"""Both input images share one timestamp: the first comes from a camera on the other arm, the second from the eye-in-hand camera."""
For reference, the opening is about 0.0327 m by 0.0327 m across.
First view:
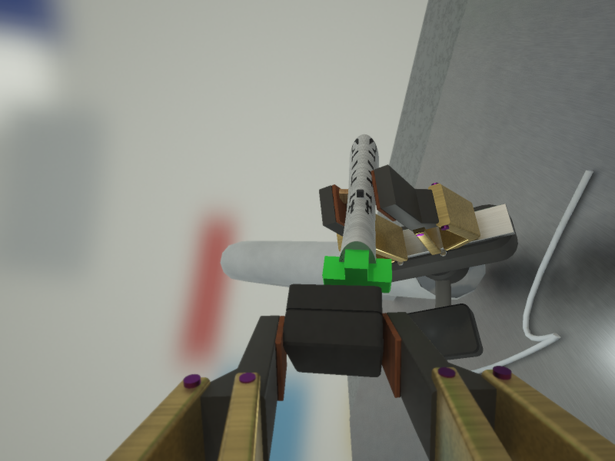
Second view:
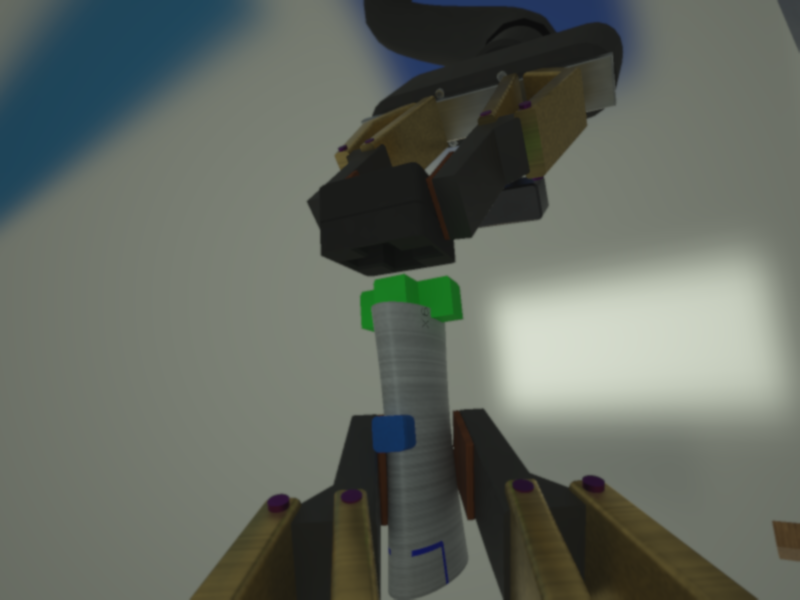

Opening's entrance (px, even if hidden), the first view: (337, 305)
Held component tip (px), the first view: (356, 285)
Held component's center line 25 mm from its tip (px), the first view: (359, 242)
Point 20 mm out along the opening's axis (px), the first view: (339, 265)
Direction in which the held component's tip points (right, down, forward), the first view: [-0.14, 0.78, -0.61]
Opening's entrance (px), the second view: (391, 258)
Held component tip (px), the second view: (409, 287)
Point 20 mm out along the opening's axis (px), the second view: (394, 315)
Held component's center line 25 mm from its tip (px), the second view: (415, 363)
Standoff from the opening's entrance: 12.2 mm
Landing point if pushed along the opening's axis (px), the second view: (406, 251)
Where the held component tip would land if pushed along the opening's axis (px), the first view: (355, 310)

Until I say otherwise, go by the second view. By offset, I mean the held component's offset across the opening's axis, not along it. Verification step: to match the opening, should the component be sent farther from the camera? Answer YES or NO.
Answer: YES

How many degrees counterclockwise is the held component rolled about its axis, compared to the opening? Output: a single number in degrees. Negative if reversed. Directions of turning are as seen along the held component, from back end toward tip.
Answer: 1

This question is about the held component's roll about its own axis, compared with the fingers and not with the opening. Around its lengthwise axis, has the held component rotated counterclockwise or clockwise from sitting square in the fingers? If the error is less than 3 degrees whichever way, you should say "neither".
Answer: Counterclockwise

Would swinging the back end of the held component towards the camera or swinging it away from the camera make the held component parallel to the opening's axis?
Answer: Away

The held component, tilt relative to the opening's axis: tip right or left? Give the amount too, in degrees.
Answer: 1 degree left
